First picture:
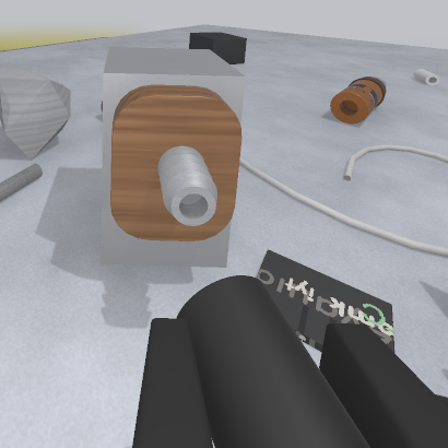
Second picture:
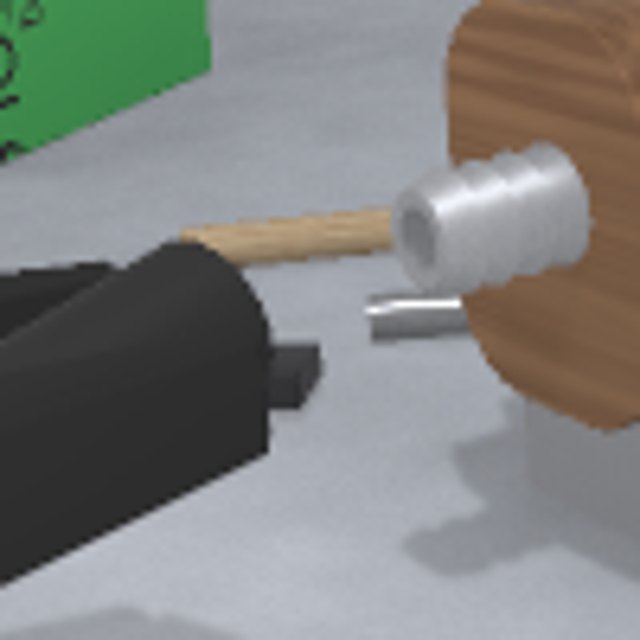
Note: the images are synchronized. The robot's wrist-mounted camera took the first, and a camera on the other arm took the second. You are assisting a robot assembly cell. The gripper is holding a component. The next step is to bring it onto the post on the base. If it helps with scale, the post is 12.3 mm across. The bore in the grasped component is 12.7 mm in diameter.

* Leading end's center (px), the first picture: [220, 310]
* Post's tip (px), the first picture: [193, 206]
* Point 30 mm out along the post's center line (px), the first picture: [240, 356]
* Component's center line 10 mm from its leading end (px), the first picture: [261, 393]
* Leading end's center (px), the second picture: [211, 316]
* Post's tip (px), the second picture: [418, 239]
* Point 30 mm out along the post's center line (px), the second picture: [127, 316]
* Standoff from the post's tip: 22 mm
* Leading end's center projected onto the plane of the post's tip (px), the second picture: [418, 261]
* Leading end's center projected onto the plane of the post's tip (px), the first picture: [192, 215]

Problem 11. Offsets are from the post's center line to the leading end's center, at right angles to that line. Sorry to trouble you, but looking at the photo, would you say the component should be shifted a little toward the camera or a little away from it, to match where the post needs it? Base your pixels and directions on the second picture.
toward

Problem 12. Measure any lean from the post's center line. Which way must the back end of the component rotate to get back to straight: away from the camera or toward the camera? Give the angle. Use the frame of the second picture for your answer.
Away from the camera, 11°

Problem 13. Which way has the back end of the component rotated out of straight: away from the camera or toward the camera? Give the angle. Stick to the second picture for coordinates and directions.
Toward the camera, 11°

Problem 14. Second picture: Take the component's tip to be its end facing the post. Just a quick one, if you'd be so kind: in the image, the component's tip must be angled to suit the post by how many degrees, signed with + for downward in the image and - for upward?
+15°

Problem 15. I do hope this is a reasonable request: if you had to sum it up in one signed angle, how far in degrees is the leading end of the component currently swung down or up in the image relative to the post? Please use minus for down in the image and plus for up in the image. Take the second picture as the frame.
+15°

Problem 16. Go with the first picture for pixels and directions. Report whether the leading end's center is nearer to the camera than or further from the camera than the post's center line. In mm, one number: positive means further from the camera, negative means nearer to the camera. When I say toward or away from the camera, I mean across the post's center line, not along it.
+2

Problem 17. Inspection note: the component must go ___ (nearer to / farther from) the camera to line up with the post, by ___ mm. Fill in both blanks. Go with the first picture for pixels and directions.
Nearer to, 2 mm

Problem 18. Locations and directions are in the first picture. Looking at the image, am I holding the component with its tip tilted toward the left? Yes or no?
Yes

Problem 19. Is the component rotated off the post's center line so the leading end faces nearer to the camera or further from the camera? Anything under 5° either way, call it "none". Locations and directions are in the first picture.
Nearer

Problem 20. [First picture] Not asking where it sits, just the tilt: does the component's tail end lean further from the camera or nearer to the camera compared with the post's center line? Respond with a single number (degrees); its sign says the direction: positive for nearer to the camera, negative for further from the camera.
-15
